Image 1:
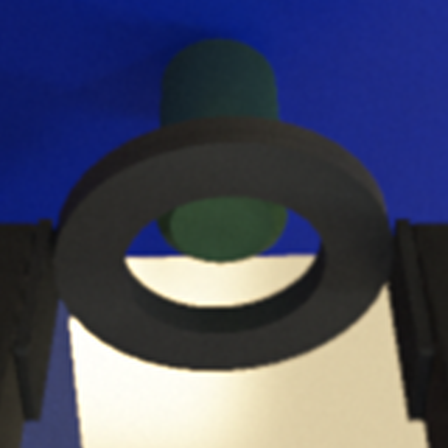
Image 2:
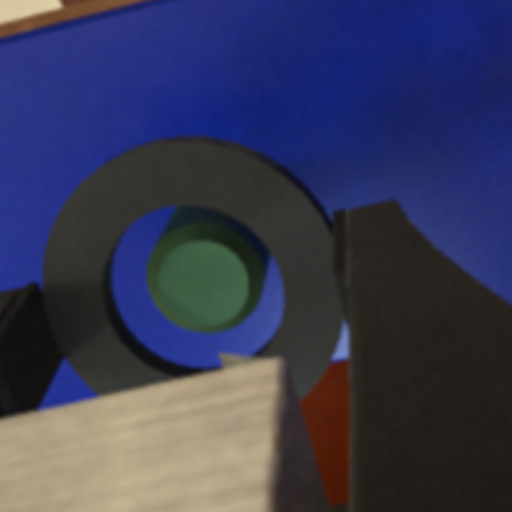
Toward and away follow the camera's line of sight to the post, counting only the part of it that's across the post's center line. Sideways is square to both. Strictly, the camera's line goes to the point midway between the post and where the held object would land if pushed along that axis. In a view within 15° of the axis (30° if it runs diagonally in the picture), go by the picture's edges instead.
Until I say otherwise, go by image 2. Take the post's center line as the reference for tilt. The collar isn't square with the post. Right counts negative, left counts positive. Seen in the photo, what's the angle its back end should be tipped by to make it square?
-5°
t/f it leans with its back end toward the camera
true
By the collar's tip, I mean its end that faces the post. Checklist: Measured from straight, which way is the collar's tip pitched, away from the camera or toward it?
The tip is pitched 2° away from the camera.
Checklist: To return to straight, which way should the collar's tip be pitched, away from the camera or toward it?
The tip should be pitched 2° toward the camera.
